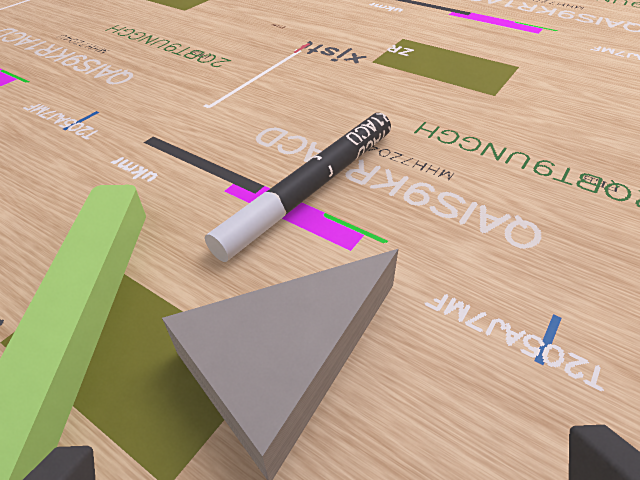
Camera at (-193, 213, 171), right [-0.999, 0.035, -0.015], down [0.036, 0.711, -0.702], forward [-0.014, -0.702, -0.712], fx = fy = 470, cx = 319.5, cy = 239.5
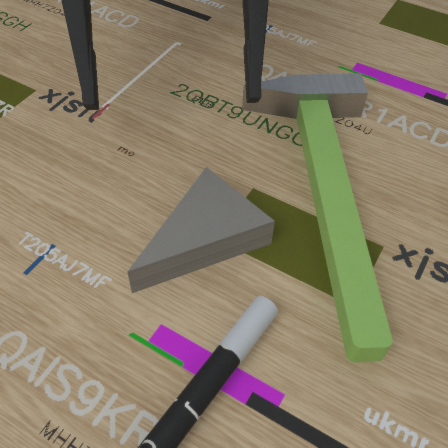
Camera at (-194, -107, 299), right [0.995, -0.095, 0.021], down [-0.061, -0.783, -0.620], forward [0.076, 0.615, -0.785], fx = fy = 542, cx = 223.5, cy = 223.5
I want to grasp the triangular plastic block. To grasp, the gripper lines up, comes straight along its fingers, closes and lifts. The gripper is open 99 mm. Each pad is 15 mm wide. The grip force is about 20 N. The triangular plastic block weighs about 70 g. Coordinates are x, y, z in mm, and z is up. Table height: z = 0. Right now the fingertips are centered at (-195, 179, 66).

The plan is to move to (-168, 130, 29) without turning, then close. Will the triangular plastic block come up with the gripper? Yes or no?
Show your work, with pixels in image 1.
Open fingertips: (97, 368) and (391, 357)
Their height above the table: 29 mm
Way in: clear.
The fingers overlap it by 2 mm from their tips.
They meet a corner or a slope.
That's too steep for friction to hold.
Answer: No
